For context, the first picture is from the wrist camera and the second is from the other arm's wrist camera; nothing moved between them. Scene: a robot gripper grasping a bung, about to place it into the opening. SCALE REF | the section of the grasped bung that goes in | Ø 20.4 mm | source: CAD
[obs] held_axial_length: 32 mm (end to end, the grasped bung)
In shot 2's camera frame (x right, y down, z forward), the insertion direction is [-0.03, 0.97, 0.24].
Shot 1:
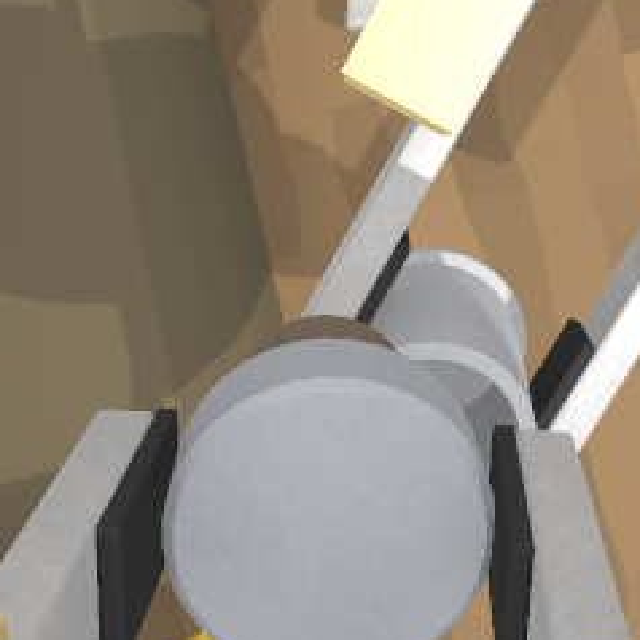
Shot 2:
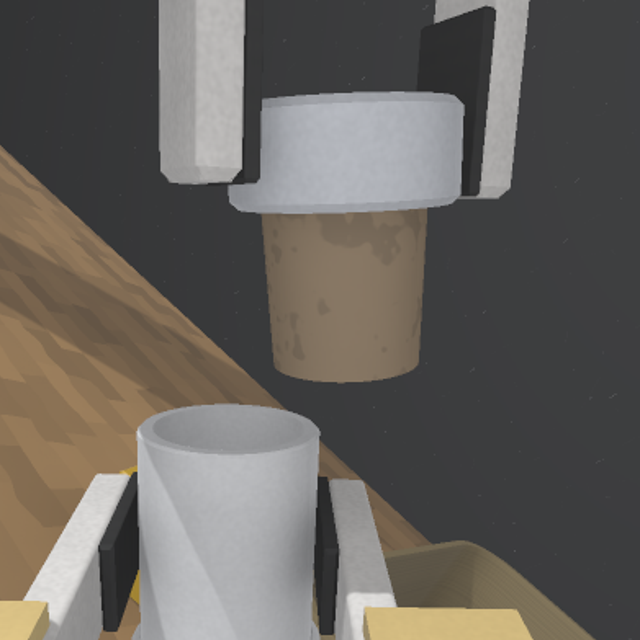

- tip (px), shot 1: (324, 397)
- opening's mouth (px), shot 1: (432, 440)
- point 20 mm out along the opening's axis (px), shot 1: (434, 523)
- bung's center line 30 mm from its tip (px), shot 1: (331, 526)
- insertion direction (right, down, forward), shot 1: [0.01, -0.30, 0.95]
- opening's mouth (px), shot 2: (229, 426)
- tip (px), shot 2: (345, 361)
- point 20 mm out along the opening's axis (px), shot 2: (231, 284)
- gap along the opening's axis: 10.5 mm
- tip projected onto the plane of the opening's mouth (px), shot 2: (341, 435)
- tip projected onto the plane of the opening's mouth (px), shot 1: (332, 362)
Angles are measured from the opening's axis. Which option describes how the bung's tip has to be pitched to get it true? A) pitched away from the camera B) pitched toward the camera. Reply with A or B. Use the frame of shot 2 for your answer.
B
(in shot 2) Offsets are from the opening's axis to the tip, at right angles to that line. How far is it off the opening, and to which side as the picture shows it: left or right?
15.7 mm to the right
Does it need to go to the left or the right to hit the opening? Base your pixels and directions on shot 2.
left
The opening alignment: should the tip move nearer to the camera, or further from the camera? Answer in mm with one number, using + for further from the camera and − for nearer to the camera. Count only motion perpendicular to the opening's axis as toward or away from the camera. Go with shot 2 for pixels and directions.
2.7
